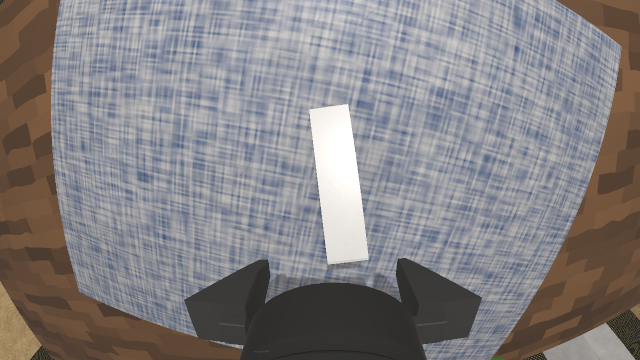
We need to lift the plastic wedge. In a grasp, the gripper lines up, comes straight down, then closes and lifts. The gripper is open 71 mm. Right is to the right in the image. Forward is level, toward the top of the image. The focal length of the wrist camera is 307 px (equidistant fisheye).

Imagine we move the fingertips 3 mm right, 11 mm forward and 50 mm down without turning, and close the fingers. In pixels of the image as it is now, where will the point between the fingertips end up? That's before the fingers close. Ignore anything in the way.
[336, 210]

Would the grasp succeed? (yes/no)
no

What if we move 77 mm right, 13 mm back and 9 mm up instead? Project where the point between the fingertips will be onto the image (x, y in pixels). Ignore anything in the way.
[463, 291]

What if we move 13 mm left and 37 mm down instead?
[313, 235]

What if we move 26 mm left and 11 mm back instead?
[287, 281]

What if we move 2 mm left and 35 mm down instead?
[329, 236]

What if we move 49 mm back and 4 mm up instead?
[331, 332]

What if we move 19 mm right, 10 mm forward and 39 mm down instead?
[361, 220]

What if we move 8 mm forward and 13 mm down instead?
[333, 244]

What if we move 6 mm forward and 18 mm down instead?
[333, 242]
